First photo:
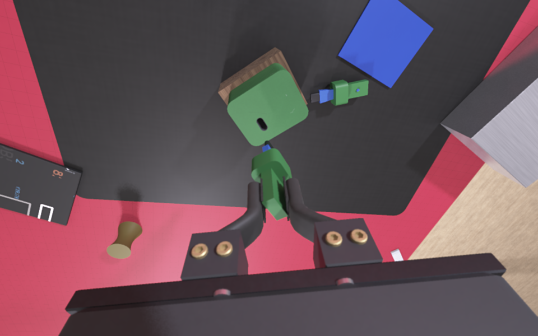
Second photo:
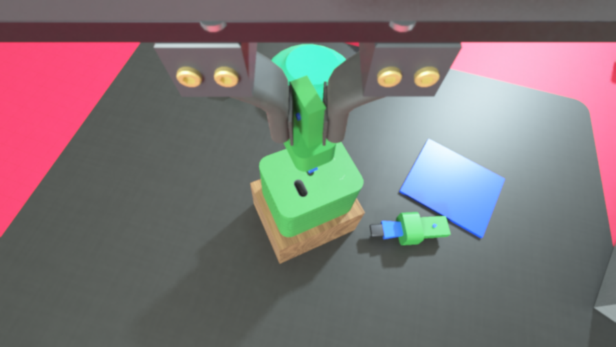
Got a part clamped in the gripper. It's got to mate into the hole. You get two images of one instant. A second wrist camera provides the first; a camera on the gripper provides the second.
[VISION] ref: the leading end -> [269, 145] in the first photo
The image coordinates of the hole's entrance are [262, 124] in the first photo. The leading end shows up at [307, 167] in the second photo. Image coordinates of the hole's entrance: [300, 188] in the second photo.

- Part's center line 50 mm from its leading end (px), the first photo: [274, 203]
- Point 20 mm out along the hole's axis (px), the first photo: [264, 135]
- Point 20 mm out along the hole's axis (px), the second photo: [302, 169]
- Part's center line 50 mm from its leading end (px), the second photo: [307, 101]
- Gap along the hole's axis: 28.3 mm
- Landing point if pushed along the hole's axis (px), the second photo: [303, 194]
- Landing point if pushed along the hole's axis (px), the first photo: [264, 128]

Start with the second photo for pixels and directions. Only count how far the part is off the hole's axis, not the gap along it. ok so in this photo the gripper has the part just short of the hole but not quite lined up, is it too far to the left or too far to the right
too far to the right

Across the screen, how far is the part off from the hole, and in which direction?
2.1 mm to the right

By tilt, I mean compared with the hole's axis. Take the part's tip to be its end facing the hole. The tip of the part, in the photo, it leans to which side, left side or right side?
right

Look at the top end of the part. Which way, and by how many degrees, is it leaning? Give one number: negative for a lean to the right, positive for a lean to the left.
+4°

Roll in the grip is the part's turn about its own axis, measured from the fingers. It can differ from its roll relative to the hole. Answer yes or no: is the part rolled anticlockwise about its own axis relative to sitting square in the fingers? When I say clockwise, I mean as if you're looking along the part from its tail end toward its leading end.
Yes

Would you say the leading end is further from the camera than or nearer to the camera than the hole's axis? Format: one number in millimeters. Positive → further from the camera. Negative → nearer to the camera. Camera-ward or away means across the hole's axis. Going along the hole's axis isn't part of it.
-3.1

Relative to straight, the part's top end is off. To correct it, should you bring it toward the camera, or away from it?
away
